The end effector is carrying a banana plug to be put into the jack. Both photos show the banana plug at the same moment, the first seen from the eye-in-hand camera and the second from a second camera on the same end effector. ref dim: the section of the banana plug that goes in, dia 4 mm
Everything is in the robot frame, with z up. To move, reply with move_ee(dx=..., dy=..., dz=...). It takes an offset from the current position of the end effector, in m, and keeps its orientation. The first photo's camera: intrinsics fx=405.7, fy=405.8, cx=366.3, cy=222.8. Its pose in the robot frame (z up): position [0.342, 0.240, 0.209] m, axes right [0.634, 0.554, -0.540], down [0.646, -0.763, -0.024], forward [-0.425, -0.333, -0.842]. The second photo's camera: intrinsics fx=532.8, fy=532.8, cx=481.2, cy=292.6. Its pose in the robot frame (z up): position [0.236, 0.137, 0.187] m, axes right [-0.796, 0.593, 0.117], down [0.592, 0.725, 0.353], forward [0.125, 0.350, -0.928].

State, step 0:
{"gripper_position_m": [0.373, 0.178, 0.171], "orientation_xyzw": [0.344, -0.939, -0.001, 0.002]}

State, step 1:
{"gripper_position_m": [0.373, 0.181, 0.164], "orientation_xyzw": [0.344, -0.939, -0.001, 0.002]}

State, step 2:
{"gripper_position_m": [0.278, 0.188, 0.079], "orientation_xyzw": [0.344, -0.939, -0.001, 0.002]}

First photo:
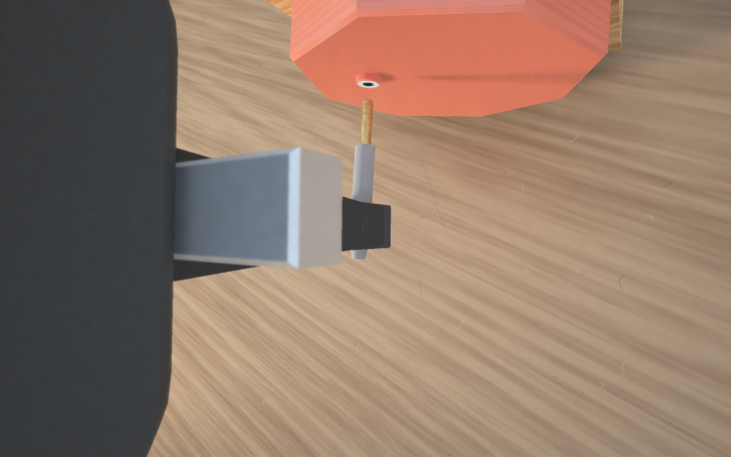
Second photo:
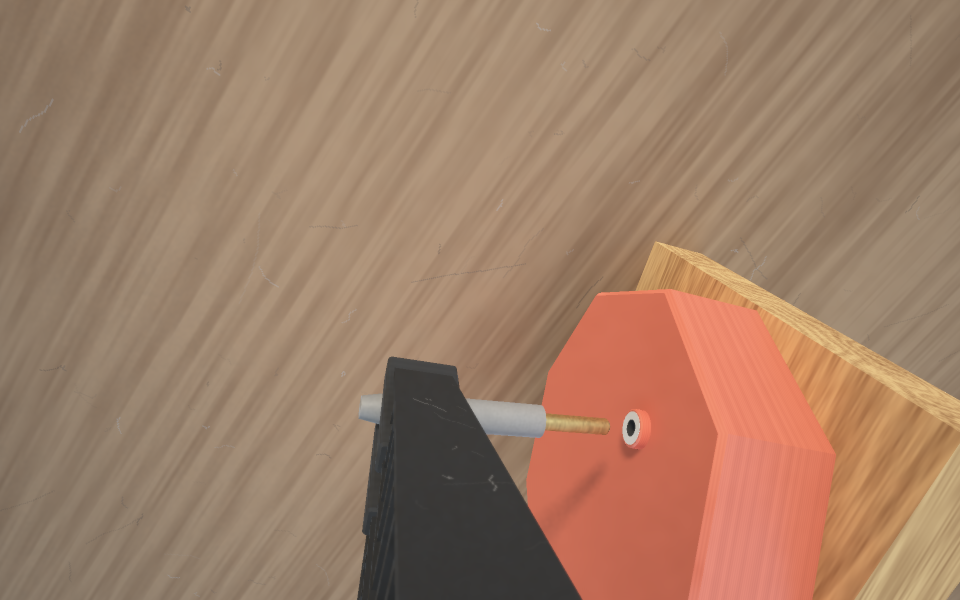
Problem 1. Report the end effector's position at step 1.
[0.373, 0.181, 0.164]
